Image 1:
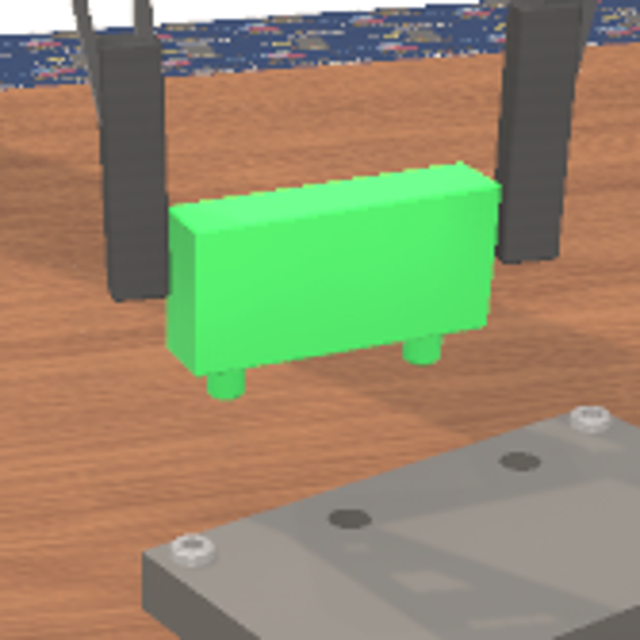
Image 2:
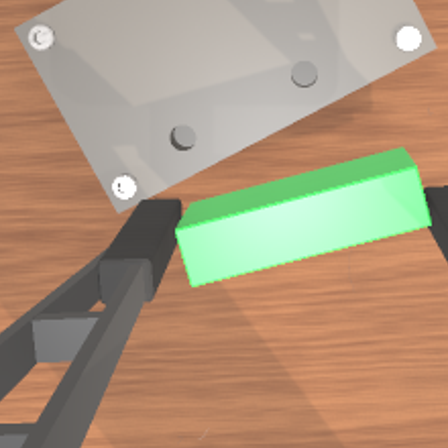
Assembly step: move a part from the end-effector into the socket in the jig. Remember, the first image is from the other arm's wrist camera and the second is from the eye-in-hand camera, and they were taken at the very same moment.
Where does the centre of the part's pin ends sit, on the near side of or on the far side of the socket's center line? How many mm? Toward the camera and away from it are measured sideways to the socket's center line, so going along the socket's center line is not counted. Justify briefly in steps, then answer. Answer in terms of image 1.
Leading end at (324, 376), socket at (436, 489)
Gap along the axis ≈ 11.4 mm
Pushed straight in, it lands at (321, 442)
Its miss has a component of 43.1 px to the far side
Scale that way ≈ 2.7 px/mm
Offset = 43.1 / 2.7 = 16.0 mm
Answer: 16.0 mm to the far side
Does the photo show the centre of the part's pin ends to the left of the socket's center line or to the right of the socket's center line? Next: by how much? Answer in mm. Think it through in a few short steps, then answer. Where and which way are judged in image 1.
Leading end at (324, 376), socket at (436, 489)
Gap along the axis ≈ 11.4 mm
Pushed straight in, it lands at (321, 442)
Its miss has a component of 119.0 px left
Scale that way ≈ 6.18 px/mm
Offset = 119.0 / 6.18 = 19.3 mm
Answer: 19.3 mm left
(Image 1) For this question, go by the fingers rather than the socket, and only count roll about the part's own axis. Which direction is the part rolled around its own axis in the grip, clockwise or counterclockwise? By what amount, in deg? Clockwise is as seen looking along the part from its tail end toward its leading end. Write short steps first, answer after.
Across its leading end, its midline runs from (208, 397) to (437, 356)
Square in the fingers, that would run from (201, 386) to (447, 366)
So it's rolled about 13° counterclockwise
Answer: 13° counterclockwise
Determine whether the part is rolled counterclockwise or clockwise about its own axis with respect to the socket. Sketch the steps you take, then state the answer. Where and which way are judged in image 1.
Across its leading end, its midline runs from (208, 397) to (437, 356)
Matched to the socket, that would run from (221, 407) to (422, 347)
So it's rolled about 12° clockwise
Answer: Clockwise
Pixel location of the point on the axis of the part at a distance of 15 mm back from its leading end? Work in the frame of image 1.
(329, 284)
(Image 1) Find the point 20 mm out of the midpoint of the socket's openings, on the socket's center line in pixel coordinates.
(449, 368)
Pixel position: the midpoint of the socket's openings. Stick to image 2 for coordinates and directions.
(243, 106)
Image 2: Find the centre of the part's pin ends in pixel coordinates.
(303, 194)
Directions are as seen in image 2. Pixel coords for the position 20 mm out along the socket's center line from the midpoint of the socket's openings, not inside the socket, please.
(235, 117)
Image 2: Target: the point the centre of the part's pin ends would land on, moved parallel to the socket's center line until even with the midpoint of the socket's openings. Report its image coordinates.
(303, 183)
